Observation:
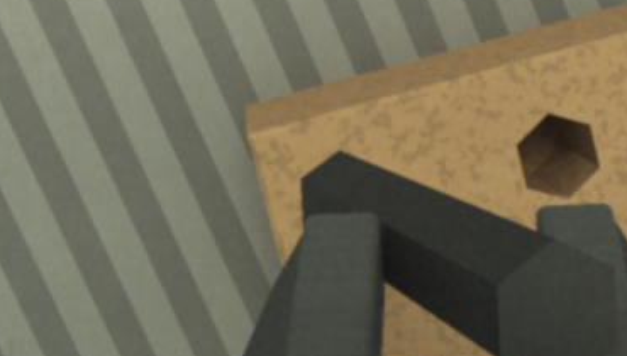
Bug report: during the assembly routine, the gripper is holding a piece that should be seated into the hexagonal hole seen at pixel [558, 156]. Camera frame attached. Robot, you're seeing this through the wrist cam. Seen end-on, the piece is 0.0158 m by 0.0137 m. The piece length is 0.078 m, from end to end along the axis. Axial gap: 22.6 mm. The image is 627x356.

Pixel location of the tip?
(341, 197)
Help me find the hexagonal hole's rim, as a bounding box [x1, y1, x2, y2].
[517, 114, 599, 198]
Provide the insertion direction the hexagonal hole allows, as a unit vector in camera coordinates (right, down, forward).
[-0.16, -0.06, 0.98]
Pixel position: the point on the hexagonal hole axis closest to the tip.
(593, 178)
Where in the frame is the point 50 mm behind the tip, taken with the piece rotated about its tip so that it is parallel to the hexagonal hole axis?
(378, 277)
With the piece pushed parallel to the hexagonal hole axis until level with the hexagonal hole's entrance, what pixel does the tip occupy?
(330, 173)
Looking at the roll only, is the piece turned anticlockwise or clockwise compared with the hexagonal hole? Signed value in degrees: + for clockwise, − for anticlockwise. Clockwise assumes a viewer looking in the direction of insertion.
12
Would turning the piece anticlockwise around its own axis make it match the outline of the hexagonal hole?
Yes
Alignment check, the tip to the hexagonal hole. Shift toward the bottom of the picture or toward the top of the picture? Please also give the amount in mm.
Up, 1.9 mm
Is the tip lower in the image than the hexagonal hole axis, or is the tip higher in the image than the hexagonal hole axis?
Lower
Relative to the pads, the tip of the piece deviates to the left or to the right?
Left
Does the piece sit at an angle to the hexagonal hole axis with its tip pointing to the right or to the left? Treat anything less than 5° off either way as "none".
Left
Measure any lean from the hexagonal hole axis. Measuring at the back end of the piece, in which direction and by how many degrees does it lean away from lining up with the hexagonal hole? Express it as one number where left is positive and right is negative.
-12°
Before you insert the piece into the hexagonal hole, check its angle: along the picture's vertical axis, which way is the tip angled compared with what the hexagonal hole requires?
Down
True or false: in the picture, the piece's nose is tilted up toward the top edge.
False
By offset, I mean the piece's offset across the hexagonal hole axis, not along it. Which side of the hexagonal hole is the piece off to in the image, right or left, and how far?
Left, 43.0 mm
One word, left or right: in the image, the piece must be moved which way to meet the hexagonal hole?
right
